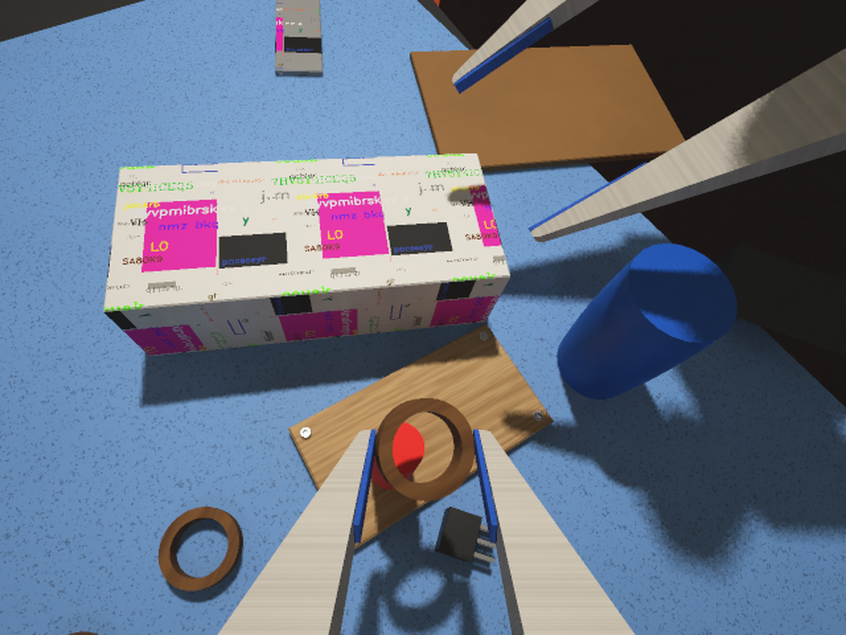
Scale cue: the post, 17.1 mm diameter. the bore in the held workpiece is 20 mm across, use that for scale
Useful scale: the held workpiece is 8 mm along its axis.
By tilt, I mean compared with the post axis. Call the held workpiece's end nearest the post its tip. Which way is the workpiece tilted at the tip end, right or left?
Left
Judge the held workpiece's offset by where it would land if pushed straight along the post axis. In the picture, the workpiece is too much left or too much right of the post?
Too much right
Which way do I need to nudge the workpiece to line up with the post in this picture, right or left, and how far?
Left, 5 mm
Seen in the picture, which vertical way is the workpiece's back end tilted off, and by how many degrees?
Down, 14°
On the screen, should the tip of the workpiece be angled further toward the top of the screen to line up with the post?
No
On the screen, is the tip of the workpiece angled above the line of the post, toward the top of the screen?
Yes
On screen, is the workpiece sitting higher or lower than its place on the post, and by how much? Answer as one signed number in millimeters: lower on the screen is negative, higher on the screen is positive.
-3 mm
